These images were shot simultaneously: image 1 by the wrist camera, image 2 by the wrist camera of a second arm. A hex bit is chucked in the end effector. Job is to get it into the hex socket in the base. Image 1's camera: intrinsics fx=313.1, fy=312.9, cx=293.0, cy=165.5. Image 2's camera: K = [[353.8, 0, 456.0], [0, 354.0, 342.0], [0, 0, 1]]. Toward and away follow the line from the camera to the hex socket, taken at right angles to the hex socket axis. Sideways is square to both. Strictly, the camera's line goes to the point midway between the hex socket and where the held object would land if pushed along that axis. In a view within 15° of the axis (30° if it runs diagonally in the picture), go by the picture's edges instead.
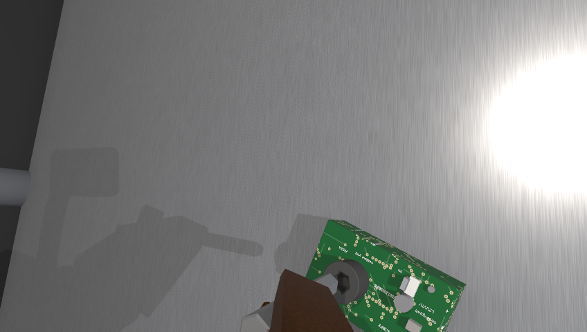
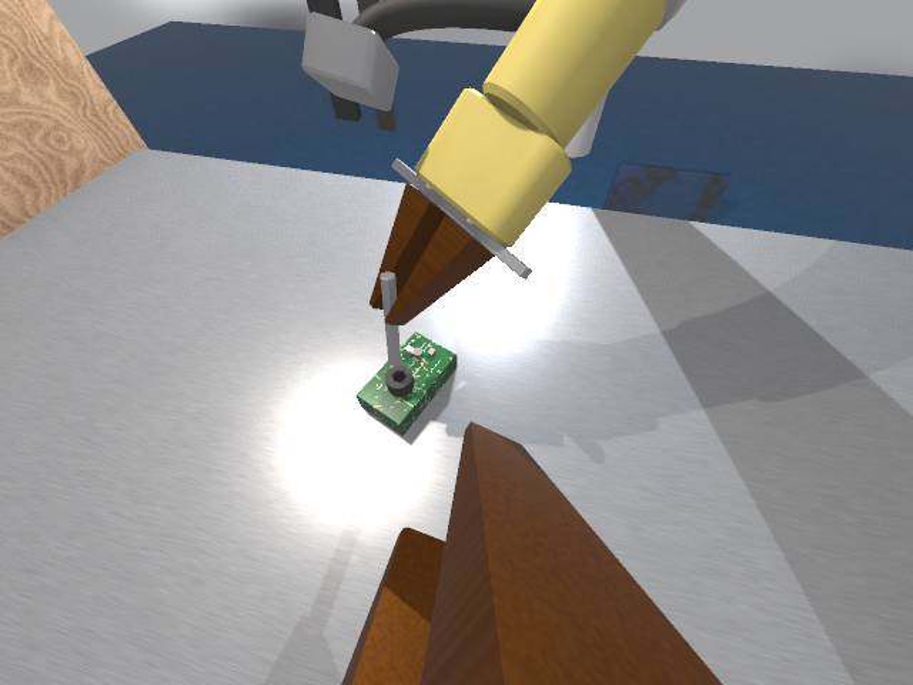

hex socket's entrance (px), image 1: (339, 282)
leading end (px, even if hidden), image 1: (328, 283)
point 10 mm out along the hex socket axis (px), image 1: (330, 285)
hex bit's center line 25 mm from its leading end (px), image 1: (310, 295)
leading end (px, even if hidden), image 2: (394, 362)
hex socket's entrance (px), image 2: (398, 376)
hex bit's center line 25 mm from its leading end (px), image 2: (392, 335)
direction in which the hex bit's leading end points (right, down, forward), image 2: [-0.06, 0.75, 0.66]
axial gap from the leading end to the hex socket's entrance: 15.2 mm
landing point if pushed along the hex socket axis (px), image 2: (397, 373)
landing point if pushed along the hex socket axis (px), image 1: (343, 279)
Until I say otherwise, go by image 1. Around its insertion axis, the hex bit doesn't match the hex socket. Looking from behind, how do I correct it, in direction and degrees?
Counter-clockwise by 15°
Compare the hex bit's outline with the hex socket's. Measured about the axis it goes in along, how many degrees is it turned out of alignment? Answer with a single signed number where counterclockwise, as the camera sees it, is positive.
-15 degrees
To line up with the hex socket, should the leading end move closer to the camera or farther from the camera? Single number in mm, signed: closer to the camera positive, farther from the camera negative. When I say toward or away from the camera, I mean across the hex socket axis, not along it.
-2.5
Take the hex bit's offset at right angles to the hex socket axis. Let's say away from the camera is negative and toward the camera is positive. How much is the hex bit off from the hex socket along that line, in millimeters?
+2.5 mm
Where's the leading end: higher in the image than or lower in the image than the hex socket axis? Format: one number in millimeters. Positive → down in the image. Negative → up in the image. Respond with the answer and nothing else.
-0.6
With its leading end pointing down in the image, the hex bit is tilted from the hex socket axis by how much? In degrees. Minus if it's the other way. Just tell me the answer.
-6
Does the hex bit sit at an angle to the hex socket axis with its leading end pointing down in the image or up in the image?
up
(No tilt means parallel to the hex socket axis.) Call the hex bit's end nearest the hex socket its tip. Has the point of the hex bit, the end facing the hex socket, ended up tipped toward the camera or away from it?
Away from it
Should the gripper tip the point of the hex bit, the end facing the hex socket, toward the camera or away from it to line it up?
Toward the camera
